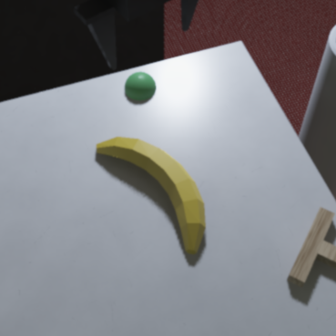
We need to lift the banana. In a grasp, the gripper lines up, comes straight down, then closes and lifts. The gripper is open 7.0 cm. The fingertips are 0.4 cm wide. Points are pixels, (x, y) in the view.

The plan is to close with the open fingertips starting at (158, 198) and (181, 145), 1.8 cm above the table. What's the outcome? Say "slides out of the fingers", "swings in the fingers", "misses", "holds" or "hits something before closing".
slides out of the fingers
